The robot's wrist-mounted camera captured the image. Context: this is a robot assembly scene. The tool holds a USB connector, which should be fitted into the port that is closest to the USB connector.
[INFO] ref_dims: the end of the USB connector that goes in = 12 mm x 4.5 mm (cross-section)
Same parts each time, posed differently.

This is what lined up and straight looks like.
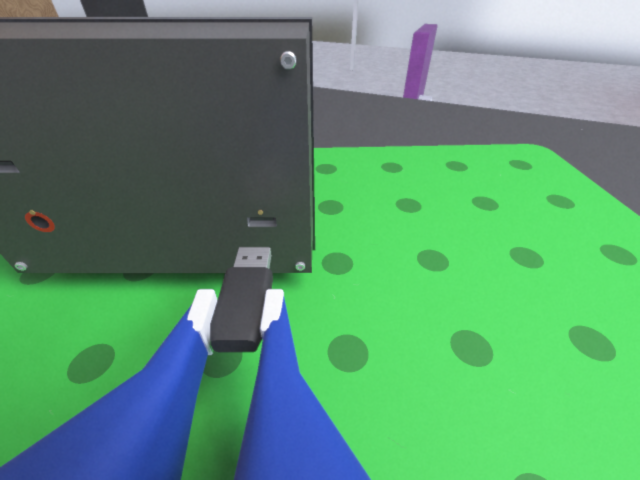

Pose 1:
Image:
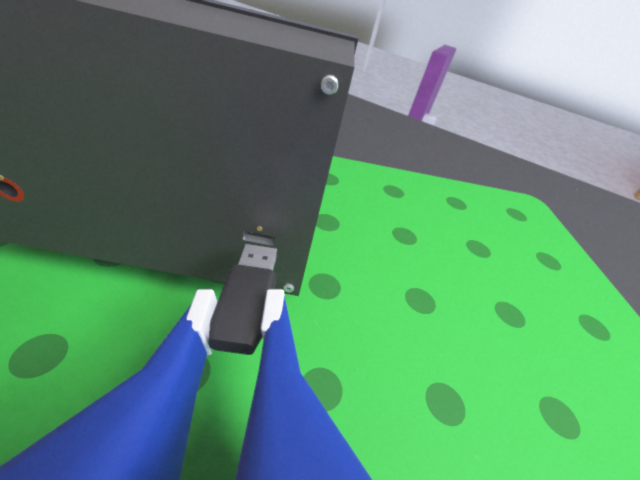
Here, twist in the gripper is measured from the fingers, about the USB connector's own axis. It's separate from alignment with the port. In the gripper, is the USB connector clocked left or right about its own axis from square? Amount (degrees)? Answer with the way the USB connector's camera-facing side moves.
right, 8 deg

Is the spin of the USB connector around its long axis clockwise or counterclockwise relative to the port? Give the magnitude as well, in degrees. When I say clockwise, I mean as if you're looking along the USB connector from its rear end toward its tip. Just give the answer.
counterclockwise, 3 deg
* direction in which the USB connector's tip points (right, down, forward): [0.08, -0.68, 0.73]
